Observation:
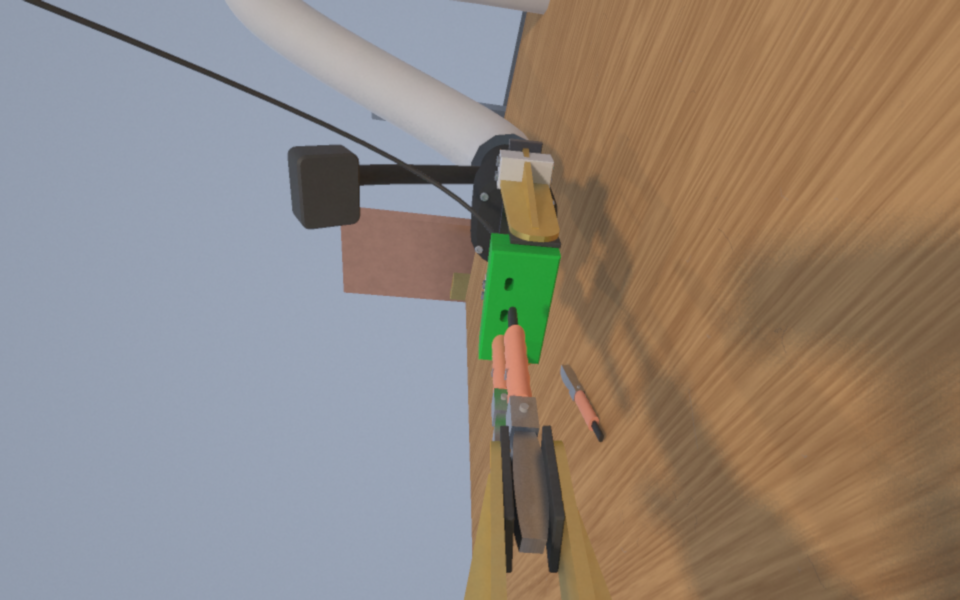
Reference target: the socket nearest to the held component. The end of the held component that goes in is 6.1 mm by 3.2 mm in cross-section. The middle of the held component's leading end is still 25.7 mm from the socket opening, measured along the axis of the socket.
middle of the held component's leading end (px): [512, 312]
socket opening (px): [509, 284]
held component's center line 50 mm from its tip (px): [520, 407]
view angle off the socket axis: 31°
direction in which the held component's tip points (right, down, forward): [0.00, -0.54, 0.84]
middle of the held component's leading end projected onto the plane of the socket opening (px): [509, 278]
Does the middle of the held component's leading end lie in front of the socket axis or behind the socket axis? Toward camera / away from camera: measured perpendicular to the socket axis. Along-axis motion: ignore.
in front
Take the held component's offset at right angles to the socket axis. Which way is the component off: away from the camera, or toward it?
toward
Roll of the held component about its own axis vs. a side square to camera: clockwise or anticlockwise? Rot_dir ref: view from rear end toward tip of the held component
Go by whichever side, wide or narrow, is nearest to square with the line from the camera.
clockwise
